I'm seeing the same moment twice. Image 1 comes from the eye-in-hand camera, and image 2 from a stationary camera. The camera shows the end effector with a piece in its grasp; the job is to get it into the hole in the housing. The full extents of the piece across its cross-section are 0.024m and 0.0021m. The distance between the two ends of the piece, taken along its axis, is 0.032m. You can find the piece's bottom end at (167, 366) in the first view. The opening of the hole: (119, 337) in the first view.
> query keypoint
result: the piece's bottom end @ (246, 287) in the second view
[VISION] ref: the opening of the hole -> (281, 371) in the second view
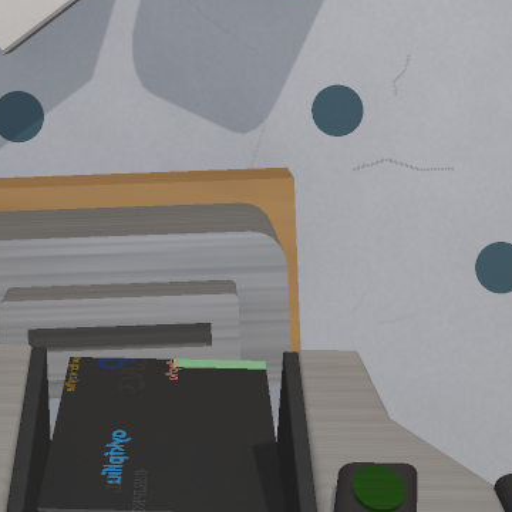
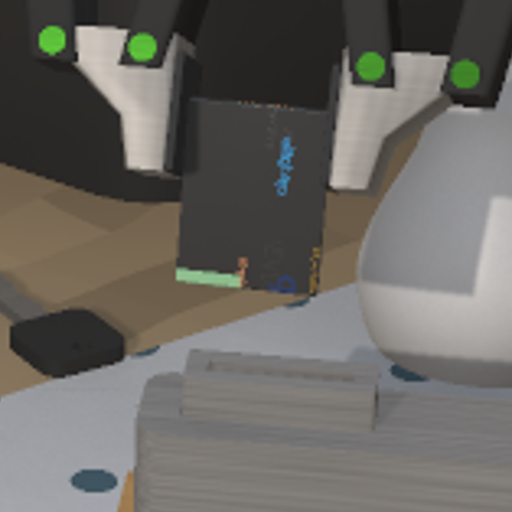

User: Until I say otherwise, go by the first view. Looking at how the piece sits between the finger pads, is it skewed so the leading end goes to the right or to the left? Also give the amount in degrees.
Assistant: right, 1°
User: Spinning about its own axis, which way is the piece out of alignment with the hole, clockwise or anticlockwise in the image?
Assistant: It's out clockwise.
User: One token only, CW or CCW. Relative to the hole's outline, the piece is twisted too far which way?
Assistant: CW
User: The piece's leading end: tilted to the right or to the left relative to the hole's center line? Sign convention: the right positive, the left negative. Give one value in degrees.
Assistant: 0
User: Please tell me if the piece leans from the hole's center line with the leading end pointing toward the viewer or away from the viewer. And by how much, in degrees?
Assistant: toward, 9°
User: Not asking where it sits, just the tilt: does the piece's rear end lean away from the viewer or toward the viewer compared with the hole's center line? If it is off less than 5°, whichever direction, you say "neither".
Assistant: away
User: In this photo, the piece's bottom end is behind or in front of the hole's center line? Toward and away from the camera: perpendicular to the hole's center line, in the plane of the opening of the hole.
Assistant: in front
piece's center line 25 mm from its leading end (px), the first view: (162, 481)
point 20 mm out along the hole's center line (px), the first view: (112, 386)
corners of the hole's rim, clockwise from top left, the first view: (27, 329), (211, 322), (212, 346), (28, 352)
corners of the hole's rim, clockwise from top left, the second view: (209, 360), (356, 372), (354, 381), (207, 369)
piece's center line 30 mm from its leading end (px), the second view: (260, 116)
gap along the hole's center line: 16 mm
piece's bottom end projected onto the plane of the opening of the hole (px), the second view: (242, 370)
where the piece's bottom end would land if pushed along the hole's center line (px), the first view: (167, 329)
